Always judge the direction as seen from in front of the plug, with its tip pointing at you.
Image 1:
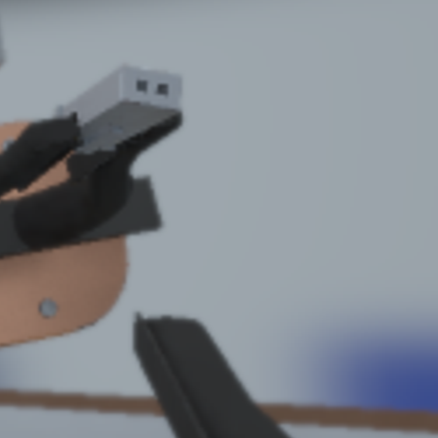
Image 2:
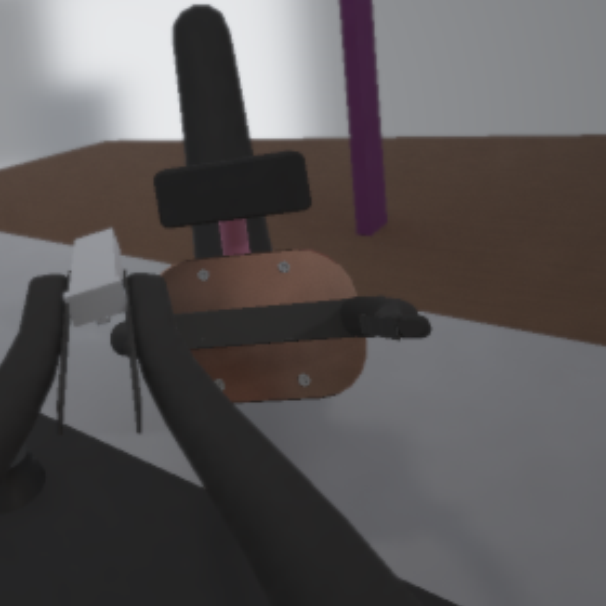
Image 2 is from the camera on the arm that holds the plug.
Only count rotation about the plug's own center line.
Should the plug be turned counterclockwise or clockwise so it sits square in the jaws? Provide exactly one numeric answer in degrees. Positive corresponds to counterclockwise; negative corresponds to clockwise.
18
